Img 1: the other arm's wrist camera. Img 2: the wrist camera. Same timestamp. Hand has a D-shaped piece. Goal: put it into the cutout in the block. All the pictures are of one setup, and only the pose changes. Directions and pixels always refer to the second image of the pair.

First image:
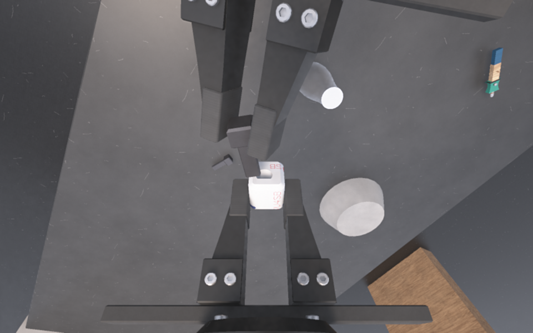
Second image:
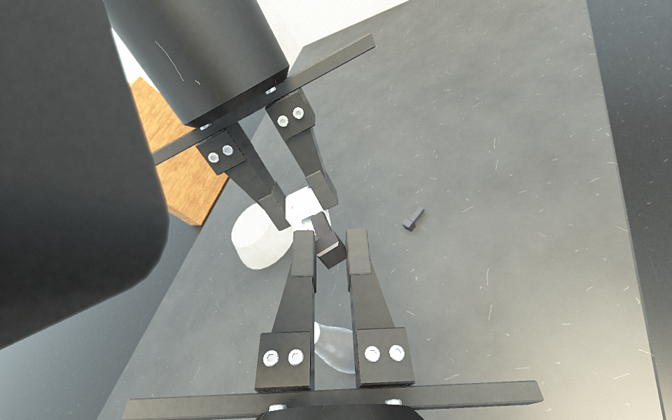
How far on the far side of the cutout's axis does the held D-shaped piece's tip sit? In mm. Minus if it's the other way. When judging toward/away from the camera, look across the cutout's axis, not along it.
-3.9
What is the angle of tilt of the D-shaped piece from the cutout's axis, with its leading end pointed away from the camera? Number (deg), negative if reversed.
3
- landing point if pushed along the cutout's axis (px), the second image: (317, 213)
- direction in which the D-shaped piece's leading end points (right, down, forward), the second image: [-0.27, -0.54, 0.80]

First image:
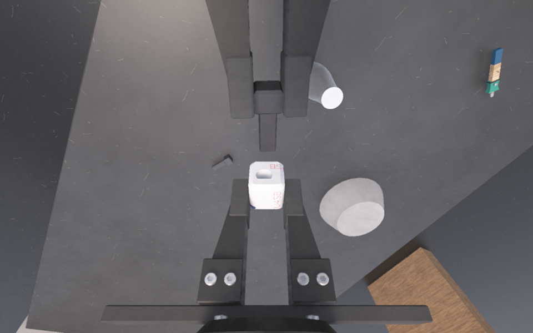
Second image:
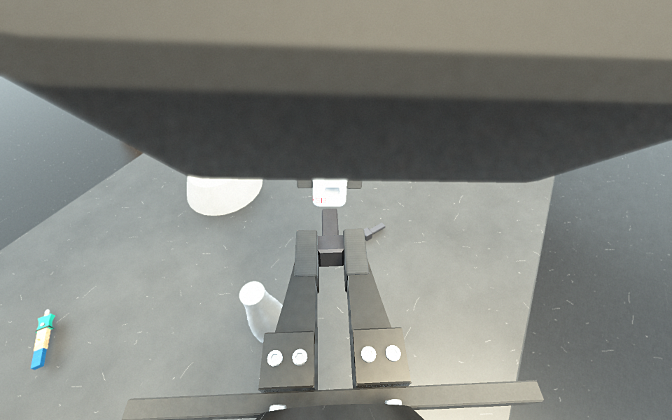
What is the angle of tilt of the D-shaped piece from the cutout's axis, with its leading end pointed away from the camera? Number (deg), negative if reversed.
0
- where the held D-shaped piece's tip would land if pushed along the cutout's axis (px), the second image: (328, 191)
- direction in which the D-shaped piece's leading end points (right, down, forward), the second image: [-0.04, -0.65, 0.76]

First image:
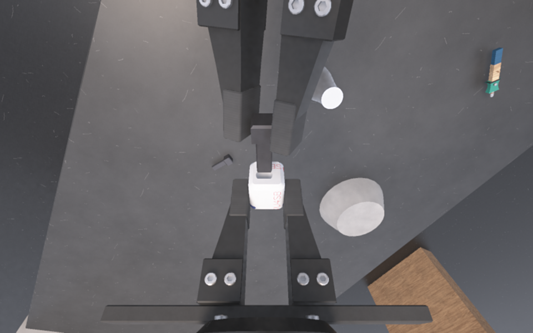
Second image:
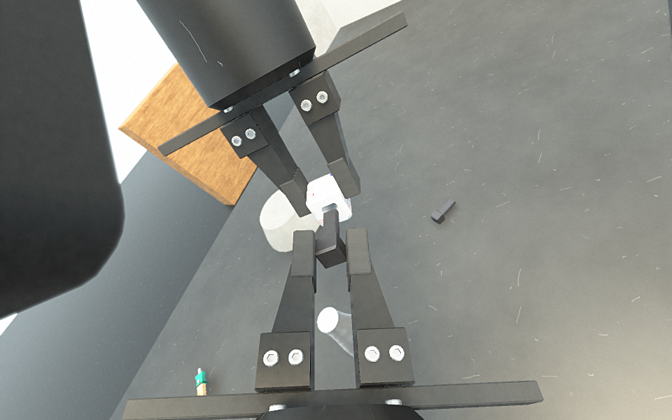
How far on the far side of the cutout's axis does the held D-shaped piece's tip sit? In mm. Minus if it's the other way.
1.3
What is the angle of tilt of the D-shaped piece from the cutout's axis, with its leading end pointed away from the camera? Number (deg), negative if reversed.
3
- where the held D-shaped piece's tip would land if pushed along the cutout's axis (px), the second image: (331, 210)
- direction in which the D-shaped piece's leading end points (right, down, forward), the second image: [-0.01, -0.61, 0.79]

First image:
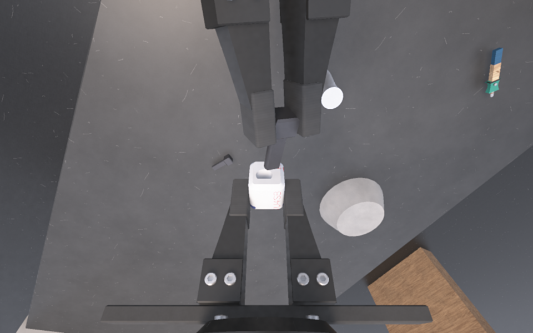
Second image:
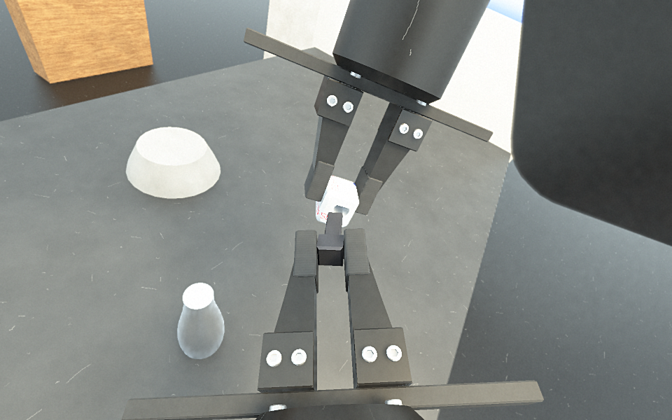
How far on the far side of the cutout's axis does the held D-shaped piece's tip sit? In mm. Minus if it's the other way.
-1.7
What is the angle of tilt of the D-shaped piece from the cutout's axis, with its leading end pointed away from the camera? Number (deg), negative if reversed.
5
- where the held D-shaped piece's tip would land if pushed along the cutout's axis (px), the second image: (334, 208)
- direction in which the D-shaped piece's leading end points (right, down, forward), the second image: [0.07, -0.56, 0.82]
